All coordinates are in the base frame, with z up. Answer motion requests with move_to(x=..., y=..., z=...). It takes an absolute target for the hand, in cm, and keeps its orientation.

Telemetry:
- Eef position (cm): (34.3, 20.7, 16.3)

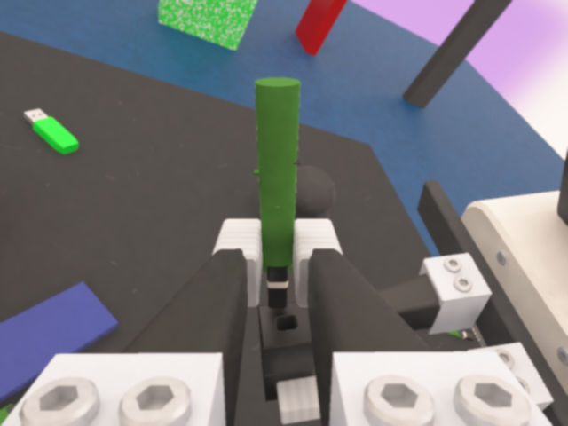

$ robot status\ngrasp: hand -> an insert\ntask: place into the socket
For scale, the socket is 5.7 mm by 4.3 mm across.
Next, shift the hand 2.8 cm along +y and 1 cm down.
move_to(x=34.3, y=23.5, z=15.3)
